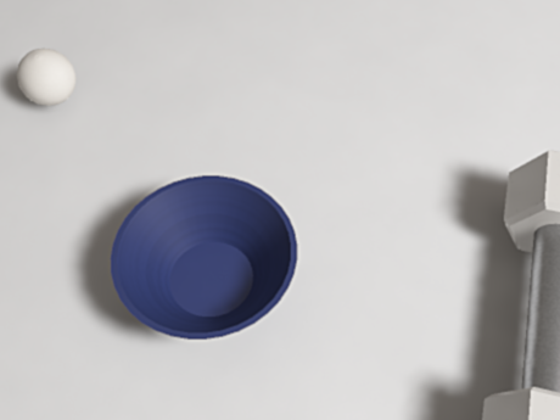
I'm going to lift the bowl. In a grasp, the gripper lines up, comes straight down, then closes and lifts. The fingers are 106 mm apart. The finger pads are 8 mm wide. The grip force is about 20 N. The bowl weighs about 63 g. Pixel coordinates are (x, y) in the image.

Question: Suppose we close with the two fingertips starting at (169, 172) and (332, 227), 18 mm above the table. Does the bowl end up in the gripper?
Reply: No
